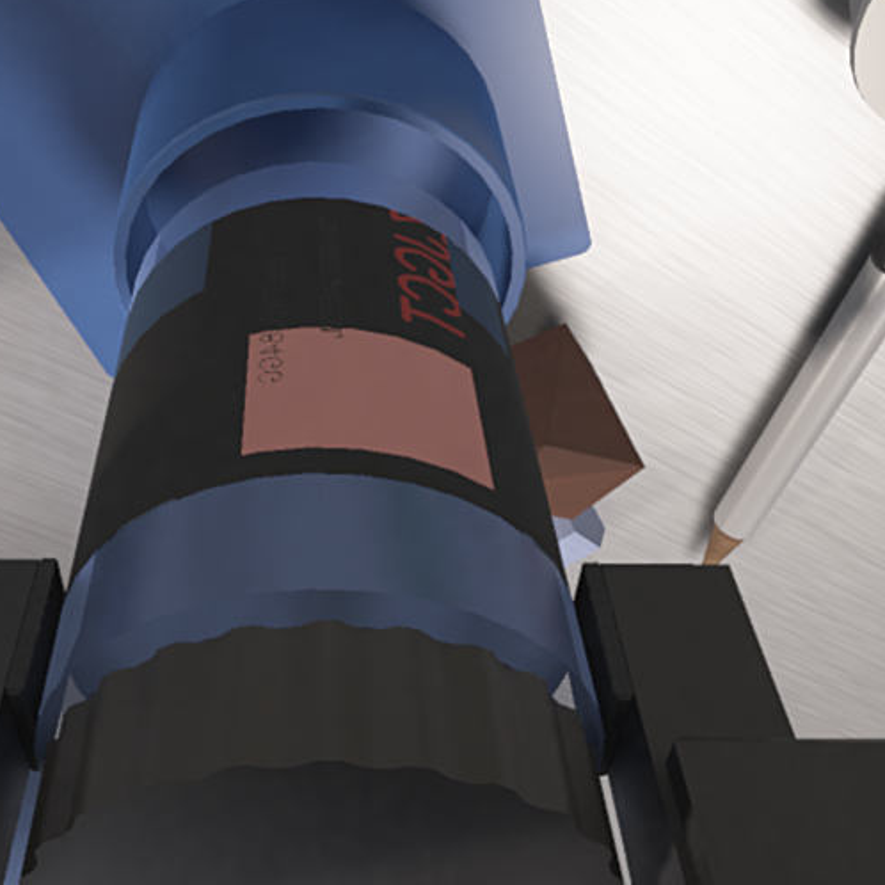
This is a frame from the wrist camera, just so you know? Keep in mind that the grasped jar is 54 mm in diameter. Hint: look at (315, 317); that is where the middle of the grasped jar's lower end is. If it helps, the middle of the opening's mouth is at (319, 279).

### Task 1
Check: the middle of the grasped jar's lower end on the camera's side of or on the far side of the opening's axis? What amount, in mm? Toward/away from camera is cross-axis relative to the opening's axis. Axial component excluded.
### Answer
Camera's side, 3.2 mm

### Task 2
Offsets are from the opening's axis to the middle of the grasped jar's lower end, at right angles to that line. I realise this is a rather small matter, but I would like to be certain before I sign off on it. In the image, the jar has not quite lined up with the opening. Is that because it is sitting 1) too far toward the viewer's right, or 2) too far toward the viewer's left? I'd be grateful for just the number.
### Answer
2

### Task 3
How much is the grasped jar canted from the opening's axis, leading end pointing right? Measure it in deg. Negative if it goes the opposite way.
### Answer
-0.1

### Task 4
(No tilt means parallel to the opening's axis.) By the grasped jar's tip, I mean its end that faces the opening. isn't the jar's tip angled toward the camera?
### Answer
no

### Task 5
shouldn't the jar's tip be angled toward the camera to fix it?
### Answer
yes
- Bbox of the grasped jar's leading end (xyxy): [148, 169, 482, 438]
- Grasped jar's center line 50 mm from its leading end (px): (317, 580)
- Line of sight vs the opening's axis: 39.1°
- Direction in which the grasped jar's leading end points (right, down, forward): [0.00, -0.64, 0.77]
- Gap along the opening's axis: 12.9 mm
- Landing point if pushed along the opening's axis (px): (314, 263)
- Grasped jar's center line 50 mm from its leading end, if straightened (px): (317, 602)
